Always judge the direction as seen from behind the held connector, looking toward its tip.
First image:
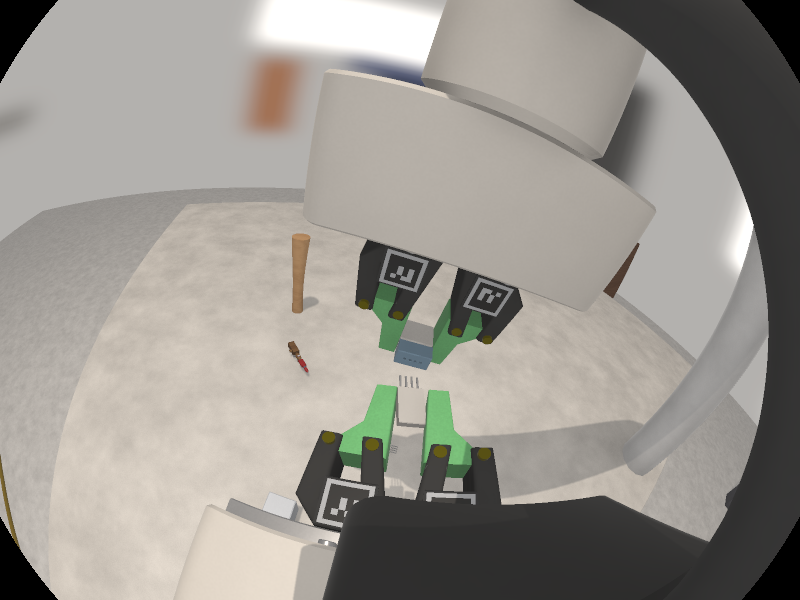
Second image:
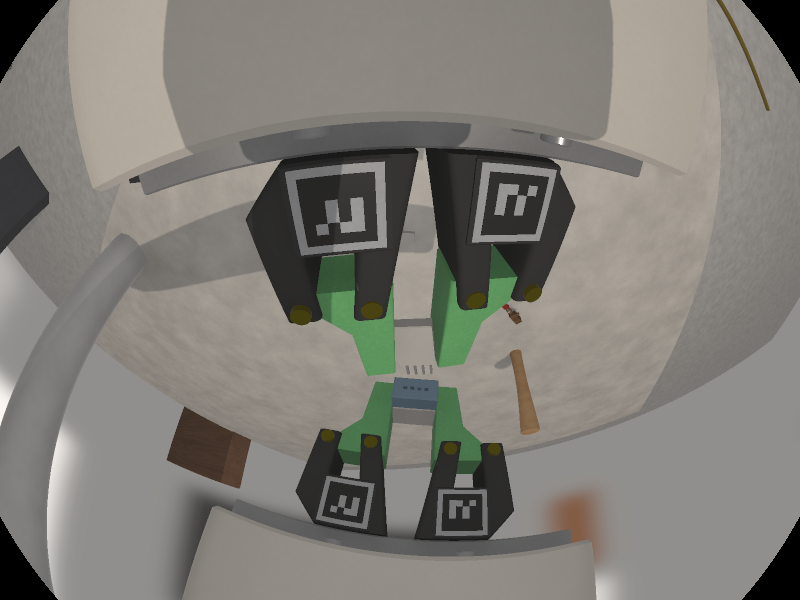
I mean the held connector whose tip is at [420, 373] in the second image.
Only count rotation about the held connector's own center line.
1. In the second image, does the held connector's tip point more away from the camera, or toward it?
Away
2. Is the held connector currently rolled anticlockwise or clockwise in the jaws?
Clockwise
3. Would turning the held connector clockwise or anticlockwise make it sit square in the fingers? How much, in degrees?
14 deg anticlockwise
